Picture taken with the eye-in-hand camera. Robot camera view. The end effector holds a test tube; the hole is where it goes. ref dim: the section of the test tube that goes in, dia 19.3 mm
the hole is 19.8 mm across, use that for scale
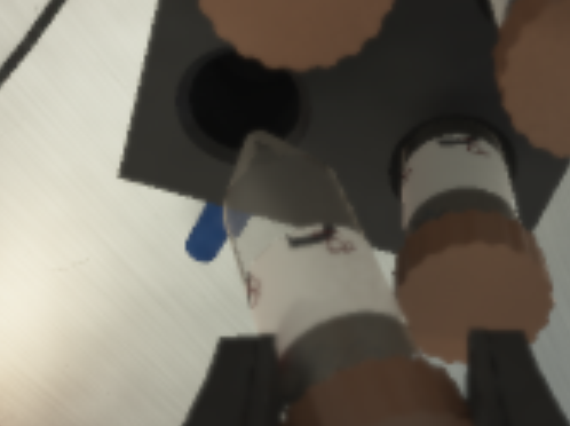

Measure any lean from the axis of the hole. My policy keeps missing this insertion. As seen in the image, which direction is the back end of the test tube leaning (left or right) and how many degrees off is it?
Right, 19 degrees

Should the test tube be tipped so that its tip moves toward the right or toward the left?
Its tip should move toward the right.

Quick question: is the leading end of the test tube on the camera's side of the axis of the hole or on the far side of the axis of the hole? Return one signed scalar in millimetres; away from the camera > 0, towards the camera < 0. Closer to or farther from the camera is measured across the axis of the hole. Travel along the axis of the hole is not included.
2.3

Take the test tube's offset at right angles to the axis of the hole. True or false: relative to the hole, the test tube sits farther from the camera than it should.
True
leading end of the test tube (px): (258, 142)
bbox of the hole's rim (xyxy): [187, 56, 300, 156]
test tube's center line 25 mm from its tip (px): (294, 235)
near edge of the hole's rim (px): (254, 58)
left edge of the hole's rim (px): (187, 95)
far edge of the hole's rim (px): (234, 155)
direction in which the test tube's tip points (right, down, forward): [-0.32, -0.63, 0.71]
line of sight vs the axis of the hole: 29°
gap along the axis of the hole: 6.5 mm
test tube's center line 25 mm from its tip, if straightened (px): (242, 225)
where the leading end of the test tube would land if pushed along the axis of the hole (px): (262, 124)
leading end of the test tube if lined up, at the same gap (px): (239, 126)
